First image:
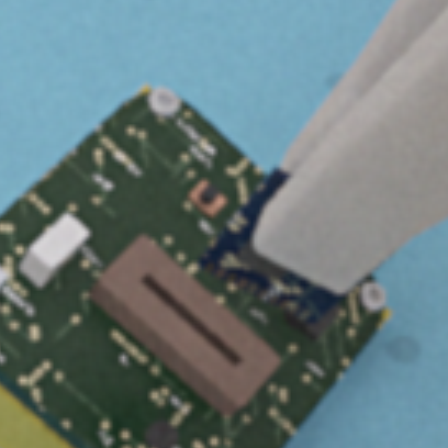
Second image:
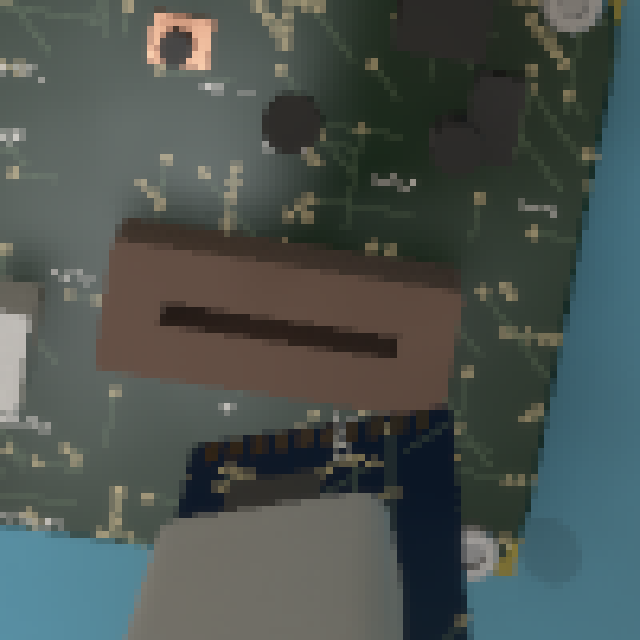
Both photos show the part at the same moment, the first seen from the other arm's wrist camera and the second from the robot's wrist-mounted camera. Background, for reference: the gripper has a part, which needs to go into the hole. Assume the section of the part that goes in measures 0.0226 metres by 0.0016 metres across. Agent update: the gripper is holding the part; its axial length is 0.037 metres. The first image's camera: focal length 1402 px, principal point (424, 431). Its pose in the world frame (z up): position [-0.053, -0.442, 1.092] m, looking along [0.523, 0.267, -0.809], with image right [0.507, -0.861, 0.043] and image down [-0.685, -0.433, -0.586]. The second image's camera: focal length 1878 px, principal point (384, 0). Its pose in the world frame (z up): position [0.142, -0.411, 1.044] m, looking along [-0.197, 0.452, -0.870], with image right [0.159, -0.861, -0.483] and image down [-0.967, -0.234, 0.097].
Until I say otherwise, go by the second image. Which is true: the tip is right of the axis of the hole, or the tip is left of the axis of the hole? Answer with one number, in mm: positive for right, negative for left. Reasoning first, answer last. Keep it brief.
Tip at (322, 432), hole at (278, 331)
Gap along the axis ≈ 22.0 mm
Pushed straight in, it lands at (328, 336)
Its miss has a component of 50.7 px right
Scale that way ≈ 10.3 px/mm
Offset = 50.7 / 10.3 = 4.9 mm
So: +4.9

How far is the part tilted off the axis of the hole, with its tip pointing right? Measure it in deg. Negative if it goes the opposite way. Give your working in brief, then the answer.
Tip at (322, 432)
10 mm back along its center line: (318, 489)
If it were straight, that would be at (319, 485)
The difference has a component of 0.2 px left
At about 12.41 px/mm, that's 0.2 / 12.41 = 0.0 mm
Its rear end leans asin(0.0 / 10) = 0° that way
So: 0

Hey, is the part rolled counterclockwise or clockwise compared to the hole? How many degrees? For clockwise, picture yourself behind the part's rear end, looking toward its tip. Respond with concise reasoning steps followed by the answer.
Across its tip, its midline runs from (193, 451) to (452, 412)
Matched to the hole, that would run from (192, 412) to (452, 451)
So it's rolled about 19° counterclockwise
So: counterclockwise, 19 deg
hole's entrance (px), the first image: (192, 320)
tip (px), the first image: (256, 292)
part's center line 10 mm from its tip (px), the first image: (277, 271)
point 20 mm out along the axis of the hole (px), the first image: (230, 278)
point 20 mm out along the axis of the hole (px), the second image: (266, 417)
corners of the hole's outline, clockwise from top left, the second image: (161, 301), (398, 337), (394, 360), (157, 324)
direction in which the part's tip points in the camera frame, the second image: [0.00, -0.24, 0.97]
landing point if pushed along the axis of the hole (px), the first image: (213, 337)
